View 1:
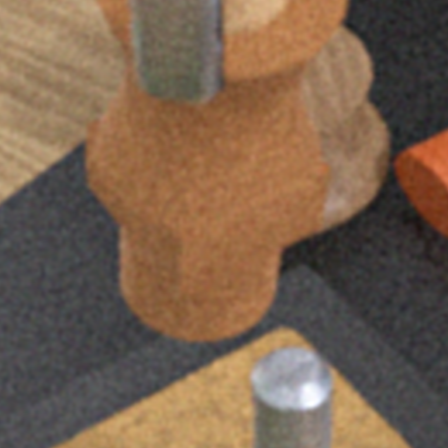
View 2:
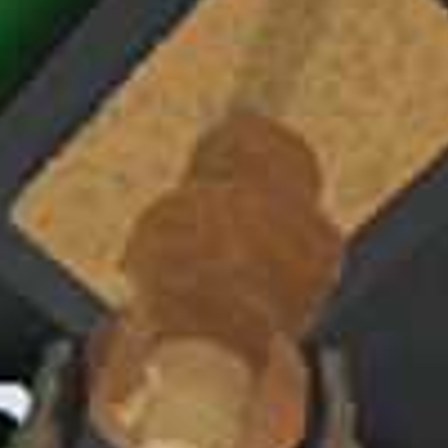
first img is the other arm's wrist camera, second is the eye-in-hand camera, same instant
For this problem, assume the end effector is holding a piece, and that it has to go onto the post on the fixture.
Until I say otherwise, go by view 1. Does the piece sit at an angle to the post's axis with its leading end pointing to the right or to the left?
left
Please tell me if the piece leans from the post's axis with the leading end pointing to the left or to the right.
left
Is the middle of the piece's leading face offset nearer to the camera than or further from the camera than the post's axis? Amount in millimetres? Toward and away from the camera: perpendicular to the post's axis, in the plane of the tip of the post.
further, 6 mm
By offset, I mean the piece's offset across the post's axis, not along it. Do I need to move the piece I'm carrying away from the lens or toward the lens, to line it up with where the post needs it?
I need to move it toward the lens.
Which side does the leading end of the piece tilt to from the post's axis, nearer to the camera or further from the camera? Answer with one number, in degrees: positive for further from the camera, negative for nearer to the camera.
8
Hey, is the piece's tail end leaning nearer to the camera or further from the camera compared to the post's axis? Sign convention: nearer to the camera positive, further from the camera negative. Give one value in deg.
8
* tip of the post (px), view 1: [292, 368]
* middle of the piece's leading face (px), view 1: [197, 277]
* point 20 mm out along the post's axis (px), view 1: [292, 271]
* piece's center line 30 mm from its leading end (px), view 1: [208, 138]
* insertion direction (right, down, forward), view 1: [0.05, 0.75, 0.66]
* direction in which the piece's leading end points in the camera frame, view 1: [-0.04, 0.66, 0.75]
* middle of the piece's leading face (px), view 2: [253, 180]
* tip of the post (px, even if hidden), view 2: [237, 229]
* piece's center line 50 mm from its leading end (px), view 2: [203, 359]
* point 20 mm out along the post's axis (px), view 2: [233, 278]
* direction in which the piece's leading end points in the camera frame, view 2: [0.12, -0.60, 0.79]
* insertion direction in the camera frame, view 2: [0.01, -0.52, 0.86]
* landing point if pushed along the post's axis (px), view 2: [254, 152]
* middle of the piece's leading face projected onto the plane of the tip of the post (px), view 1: [200, 339]
